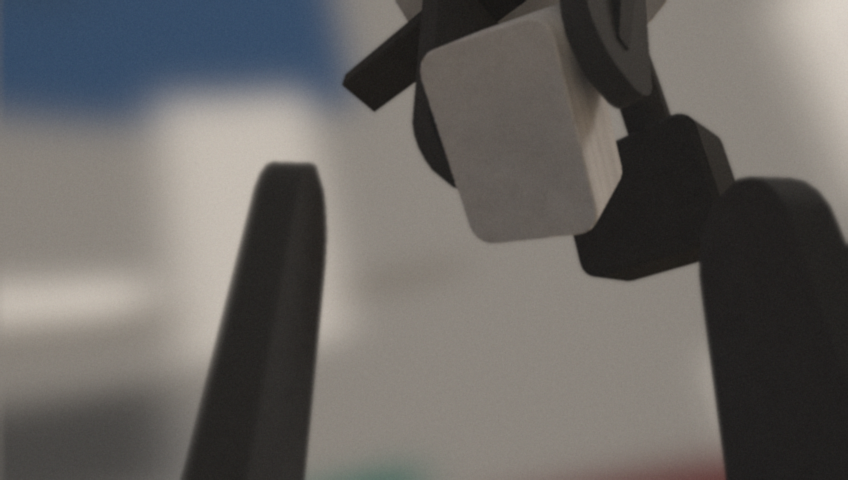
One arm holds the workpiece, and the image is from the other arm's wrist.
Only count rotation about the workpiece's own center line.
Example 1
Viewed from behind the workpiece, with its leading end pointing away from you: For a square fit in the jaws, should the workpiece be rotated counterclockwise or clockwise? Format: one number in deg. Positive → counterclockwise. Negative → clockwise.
-16

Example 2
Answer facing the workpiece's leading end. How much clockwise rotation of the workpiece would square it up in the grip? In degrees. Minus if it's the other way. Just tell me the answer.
-16

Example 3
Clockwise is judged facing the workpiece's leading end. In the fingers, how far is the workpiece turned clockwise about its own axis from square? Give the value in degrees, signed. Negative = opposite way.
16
